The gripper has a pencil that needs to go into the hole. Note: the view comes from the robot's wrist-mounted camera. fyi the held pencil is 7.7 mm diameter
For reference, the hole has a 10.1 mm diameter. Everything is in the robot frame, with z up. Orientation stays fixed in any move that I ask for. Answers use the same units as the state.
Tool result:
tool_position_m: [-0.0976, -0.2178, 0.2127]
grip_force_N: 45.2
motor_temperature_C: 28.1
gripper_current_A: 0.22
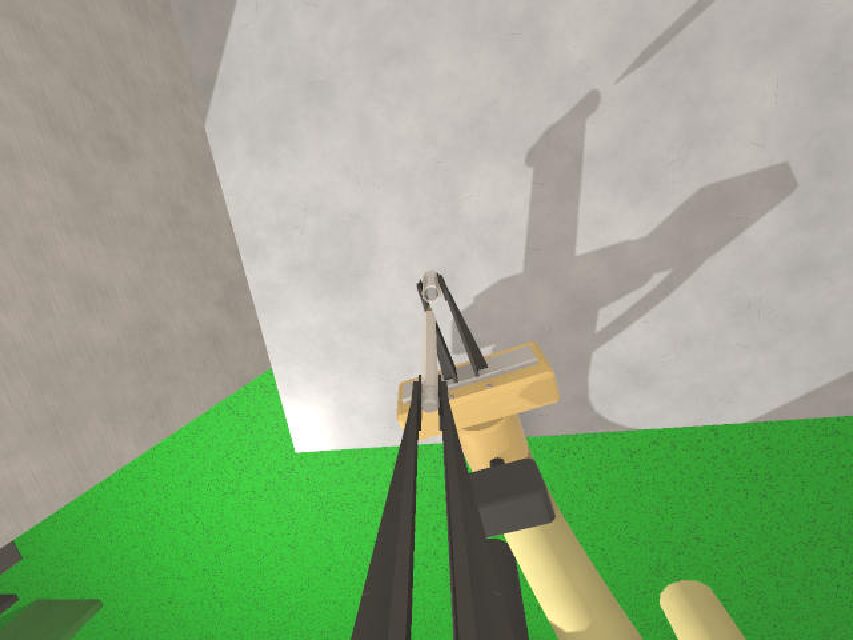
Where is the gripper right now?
[-0.0976, -0.2178, 0.2127]

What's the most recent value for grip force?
45.2 N
